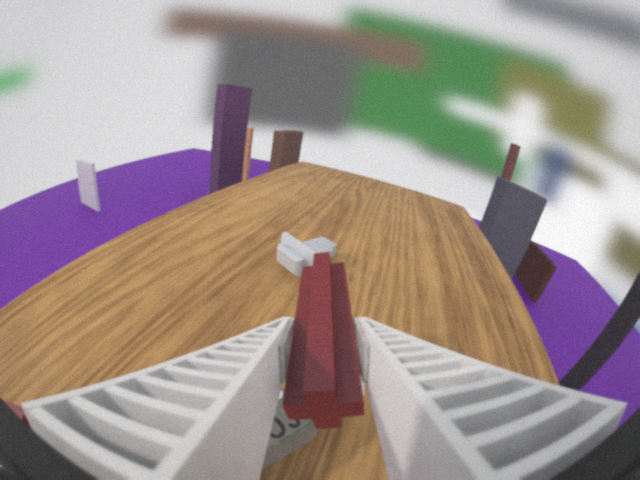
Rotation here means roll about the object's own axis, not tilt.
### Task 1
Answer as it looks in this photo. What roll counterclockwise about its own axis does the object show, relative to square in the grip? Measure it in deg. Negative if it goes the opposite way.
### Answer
7
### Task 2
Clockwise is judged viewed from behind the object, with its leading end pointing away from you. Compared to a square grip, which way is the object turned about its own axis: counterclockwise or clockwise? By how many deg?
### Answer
counterclockwise, 7°
